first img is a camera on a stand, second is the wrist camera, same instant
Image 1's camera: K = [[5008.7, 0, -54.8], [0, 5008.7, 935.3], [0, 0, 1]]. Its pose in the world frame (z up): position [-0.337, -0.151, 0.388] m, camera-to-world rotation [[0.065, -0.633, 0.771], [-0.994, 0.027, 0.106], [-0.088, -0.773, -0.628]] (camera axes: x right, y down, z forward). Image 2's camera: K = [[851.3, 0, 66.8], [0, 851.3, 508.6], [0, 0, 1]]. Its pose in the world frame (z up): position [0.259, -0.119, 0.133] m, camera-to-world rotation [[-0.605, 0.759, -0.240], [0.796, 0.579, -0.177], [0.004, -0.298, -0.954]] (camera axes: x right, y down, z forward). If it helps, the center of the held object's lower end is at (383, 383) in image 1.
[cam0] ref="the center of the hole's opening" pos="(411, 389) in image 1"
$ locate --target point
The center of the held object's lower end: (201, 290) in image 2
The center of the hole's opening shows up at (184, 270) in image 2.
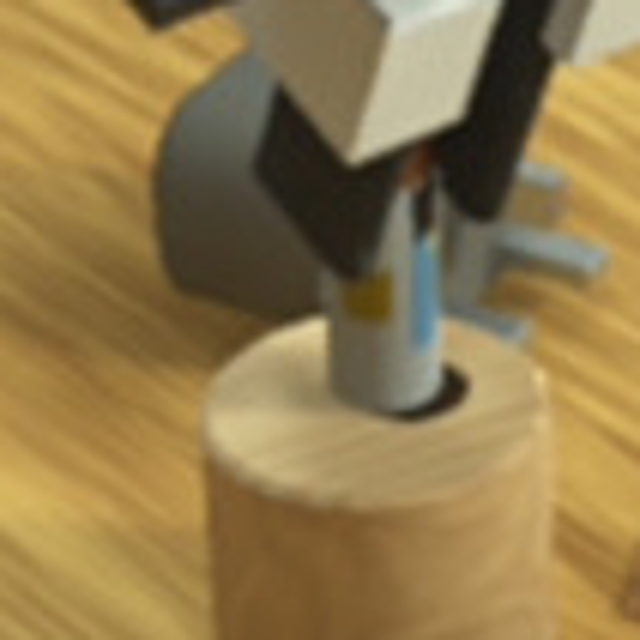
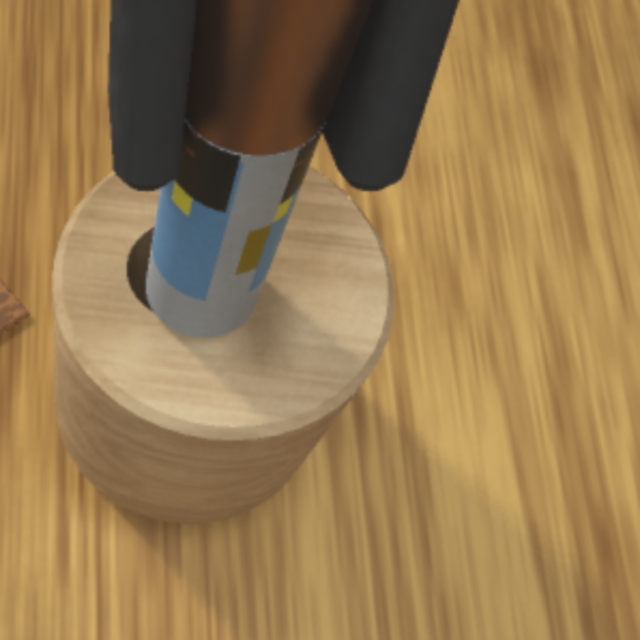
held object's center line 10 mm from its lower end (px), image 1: (382, 316)
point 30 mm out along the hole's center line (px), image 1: (404, 183)
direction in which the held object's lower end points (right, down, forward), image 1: [0.07, 0.76, 0.64]
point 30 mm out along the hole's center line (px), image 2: (226, 92)
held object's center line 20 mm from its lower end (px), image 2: (229, 183)
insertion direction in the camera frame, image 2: [0.00, 0.30, 0.95]
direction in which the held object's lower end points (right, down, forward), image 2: [0.00, 0.32, 0.95]
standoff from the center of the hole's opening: 0.3 mm
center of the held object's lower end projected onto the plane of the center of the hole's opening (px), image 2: (201, 291)
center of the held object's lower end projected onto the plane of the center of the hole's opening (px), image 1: (383, 385)
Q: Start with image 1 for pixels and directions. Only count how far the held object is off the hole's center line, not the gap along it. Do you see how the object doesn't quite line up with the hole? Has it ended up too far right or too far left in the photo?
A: It's ended up too far left.
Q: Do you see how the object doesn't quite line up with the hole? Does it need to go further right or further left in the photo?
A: It needs to go further right.
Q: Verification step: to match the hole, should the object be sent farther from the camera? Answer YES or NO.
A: NO
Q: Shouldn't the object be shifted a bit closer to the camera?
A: Yes
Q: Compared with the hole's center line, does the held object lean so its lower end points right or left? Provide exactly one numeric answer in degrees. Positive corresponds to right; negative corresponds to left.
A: -1
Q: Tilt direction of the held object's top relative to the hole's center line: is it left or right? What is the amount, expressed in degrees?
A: 1° right
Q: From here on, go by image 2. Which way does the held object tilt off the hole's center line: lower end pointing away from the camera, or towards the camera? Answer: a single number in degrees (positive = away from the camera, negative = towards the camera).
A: -1
